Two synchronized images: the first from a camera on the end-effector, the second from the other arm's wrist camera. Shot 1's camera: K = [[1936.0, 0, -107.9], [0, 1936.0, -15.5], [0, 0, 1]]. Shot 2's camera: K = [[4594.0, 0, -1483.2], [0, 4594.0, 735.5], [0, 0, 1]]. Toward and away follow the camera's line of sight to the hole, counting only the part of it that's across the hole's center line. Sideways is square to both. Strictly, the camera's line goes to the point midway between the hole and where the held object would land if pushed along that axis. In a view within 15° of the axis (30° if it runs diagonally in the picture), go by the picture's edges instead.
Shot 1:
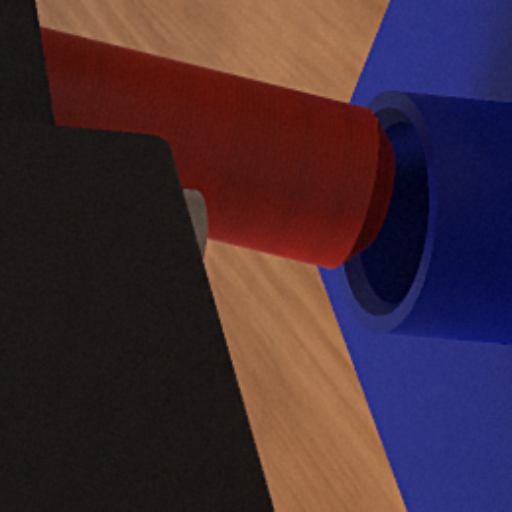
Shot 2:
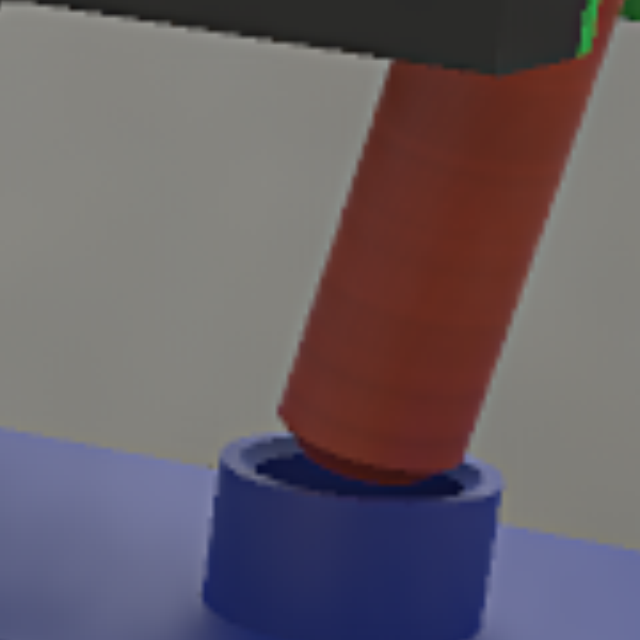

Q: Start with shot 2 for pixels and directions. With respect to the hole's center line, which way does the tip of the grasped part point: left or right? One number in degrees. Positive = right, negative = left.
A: -9
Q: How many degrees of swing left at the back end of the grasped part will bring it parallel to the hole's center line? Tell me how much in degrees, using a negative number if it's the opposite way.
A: 9
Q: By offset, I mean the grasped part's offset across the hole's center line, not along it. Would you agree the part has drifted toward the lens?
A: Yes
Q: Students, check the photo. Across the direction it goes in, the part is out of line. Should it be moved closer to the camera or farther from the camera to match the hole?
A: Farther
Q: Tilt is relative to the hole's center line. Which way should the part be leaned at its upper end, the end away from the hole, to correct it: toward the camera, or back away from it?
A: Back away from it
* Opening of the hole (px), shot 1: (382, 211)
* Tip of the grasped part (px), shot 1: (373, 194)
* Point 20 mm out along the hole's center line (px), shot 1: (124, 187)
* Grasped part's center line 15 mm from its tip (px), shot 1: (179, 146)
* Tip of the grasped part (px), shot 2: (362, 458)
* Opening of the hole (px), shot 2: (360, 466)
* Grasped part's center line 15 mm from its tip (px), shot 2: (430, 254)
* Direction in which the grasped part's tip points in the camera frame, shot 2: [-0.11, 0.87, 0.48]
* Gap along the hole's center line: 0.9 mm
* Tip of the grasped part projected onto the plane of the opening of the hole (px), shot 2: (360, 471)
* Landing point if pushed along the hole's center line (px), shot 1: (385, 195)
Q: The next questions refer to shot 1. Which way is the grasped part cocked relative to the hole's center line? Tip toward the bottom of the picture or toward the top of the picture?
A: Down
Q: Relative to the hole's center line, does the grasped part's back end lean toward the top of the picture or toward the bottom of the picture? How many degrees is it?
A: 8° up
